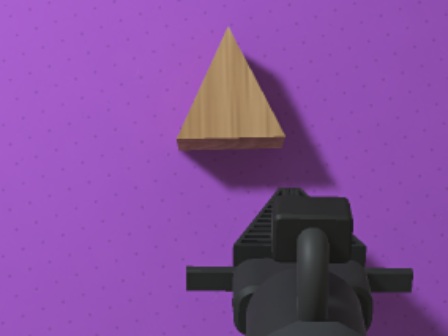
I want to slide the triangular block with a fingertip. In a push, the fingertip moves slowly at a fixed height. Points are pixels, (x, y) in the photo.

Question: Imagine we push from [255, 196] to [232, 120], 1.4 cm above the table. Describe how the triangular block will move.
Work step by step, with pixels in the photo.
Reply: In the photo, it goes mostly up.
The center of mass is at [229, 107].
The push's line passes through the center of mass.
Pushing up, through the center of mass, slides it with almost no turn.
Answer: It slides along with almost no turn.
